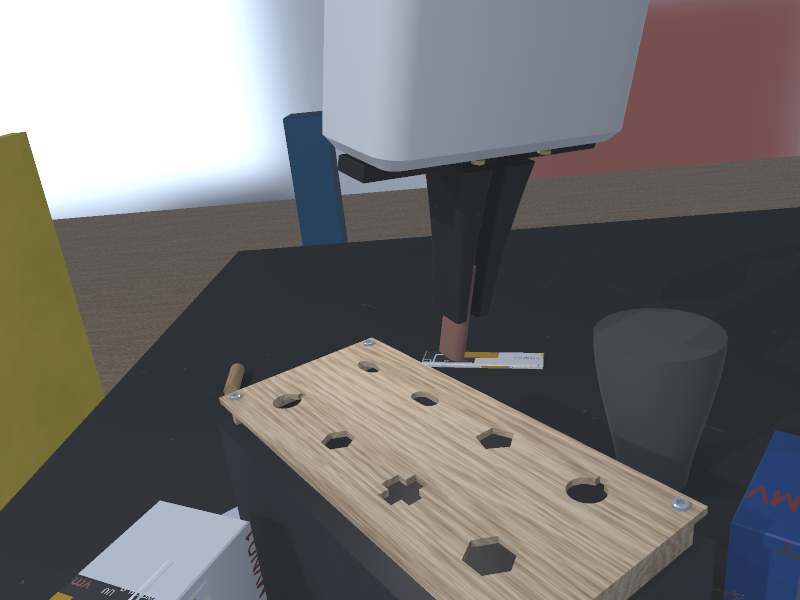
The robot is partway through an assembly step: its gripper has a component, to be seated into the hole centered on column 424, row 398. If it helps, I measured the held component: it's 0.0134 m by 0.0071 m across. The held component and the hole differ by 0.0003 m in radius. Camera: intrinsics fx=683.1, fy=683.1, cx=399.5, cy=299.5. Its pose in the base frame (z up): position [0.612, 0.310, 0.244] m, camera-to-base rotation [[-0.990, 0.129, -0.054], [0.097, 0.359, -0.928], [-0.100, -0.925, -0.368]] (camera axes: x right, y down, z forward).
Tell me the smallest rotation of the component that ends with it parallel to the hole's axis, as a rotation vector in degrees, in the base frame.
[6, 9, 0]

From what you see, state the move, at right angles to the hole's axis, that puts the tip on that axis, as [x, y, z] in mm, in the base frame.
[16.1, 28.2, 0.0]

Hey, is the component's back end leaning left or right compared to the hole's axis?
Right

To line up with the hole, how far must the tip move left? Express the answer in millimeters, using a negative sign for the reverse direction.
13.0

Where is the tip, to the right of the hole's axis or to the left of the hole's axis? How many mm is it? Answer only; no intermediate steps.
Right, 13.0 mm

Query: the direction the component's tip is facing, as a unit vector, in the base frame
[0.16, -0.11, -0.98]

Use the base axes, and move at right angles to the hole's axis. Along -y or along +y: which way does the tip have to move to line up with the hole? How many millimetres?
+y, 28.2 mm

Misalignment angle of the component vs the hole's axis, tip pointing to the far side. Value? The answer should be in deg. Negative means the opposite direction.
5

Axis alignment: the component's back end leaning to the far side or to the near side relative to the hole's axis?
Near side

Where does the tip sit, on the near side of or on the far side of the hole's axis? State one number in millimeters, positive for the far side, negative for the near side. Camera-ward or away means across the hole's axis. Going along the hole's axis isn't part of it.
29.8

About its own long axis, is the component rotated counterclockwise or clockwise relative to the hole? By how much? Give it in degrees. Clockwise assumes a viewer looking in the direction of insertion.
0°
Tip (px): (451, 354)
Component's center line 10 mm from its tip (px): (453, 335)
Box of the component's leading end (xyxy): [439, 347, 464, 362]
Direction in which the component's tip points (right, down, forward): [-0.07, 0.89, 0.45]
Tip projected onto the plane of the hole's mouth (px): (452, 362)
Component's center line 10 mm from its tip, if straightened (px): (449, 334)
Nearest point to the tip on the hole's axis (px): (424, 389)
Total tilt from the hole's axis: 11°
